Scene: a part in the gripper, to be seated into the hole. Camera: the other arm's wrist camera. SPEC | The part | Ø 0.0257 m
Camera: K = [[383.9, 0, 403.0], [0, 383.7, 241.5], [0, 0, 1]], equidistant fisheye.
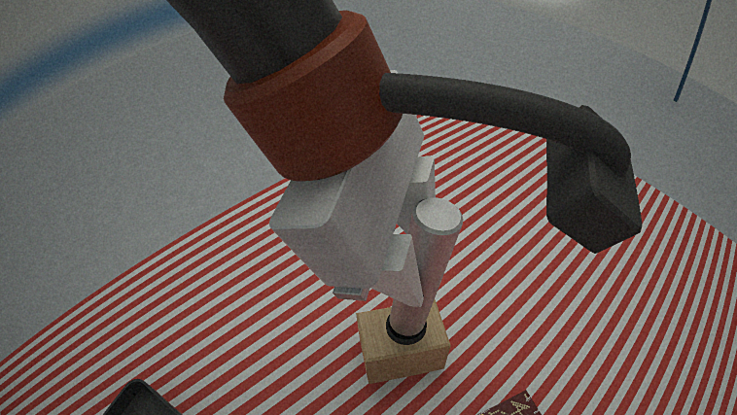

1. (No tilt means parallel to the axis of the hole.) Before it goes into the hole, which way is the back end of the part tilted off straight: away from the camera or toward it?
The back end is tilted 2.5° toward the camera.
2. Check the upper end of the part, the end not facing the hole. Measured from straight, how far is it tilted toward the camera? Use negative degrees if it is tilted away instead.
2.5°
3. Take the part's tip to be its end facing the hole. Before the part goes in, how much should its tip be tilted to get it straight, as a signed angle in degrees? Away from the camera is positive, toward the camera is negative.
-2.5°
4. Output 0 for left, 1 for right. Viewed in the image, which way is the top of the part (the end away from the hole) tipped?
1
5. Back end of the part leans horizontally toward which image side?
Right
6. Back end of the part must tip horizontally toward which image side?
Left
